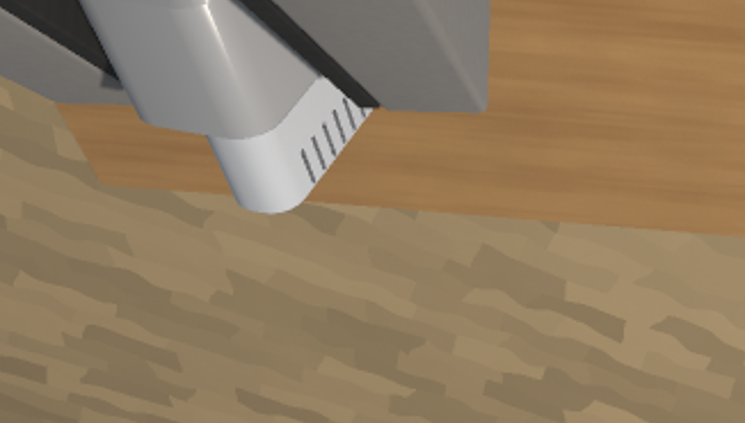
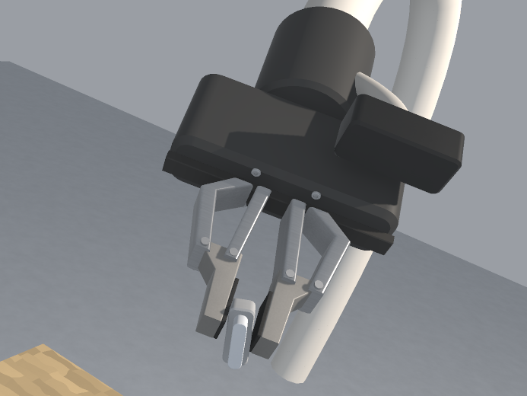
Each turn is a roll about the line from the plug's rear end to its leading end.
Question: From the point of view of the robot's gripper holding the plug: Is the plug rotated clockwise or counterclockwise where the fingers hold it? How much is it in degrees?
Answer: Clockwise, 13 degrees
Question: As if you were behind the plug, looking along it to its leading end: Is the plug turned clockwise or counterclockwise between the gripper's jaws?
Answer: Clockwise
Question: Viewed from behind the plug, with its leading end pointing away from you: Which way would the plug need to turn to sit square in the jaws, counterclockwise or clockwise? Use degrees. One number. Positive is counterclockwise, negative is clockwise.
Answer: 13
